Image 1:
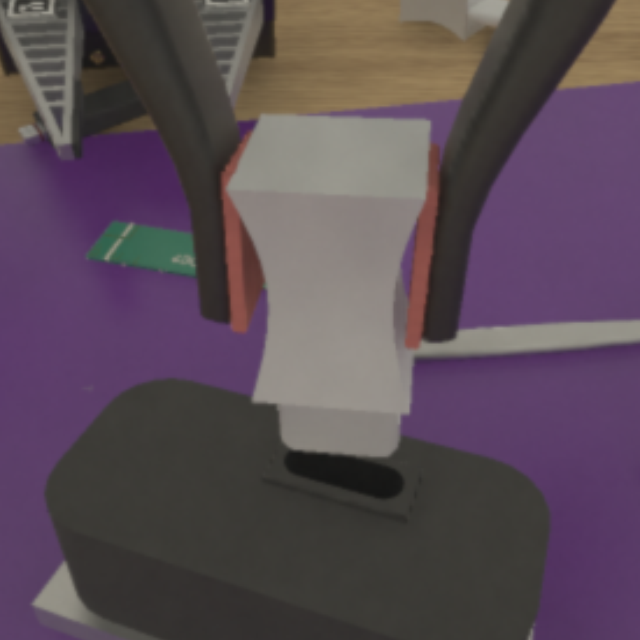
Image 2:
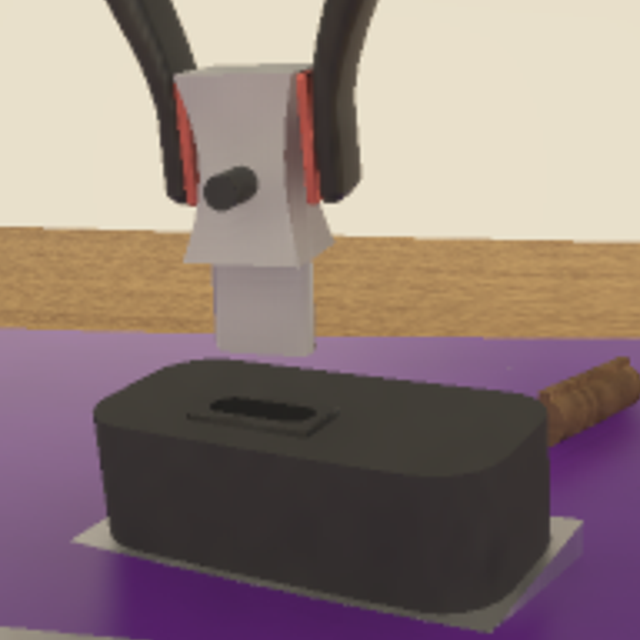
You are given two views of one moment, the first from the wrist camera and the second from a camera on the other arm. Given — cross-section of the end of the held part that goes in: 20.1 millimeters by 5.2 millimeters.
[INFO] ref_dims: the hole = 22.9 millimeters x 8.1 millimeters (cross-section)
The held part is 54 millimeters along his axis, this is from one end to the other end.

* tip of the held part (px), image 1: (339, 442)
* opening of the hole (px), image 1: (343, 471)
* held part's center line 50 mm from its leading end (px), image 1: (335, 181)
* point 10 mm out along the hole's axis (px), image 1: (344, 432)
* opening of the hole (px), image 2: (261, 409)
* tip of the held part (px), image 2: (265, 350)
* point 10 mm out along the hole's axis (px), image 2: (257, 360)
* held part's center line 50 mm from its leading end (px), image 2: (253, 90)
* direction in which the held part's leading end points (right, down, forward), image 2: [0.04, 0.99, 0.16]
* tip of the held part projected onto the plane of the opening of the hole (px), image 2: (270, 403)
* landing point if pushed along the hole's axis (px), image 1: (338, 484)
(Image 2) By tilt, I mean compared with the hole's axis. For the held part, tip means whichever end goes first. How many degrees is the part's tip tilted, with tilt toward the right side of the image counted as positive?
-2°
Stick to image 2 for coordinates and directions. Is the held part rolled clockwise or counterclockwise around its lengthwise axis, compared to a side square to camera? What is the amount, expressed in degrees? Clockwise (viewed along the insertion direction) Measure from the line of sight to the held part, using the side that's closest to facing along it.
clockwise, 21 degrees
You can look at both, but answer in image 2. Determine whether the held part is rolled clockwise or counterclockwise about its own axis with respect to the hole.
counterclockwise
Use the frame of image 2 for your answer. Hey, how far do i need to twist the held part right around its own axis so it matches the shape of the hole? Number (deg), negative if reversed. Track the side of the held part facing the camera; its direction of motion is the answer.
-12
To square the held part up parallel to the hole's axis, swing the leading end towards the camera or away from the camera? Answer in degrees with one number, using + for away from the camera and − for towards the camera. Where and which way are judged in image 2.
+2
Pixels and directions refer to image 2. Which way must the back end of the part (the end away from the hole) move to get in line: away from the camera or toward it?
Toward it
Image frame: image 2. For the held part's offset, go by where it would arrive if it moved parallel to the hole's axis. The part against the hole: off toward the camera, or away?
away
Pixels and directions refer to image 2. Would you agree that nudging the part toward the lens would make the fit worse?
No
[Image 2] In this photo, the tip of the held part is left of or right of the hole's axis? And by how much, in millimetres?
right, 1.8 mm
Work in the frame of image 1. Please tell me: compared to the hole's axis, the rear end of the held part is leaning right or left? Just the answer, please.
left
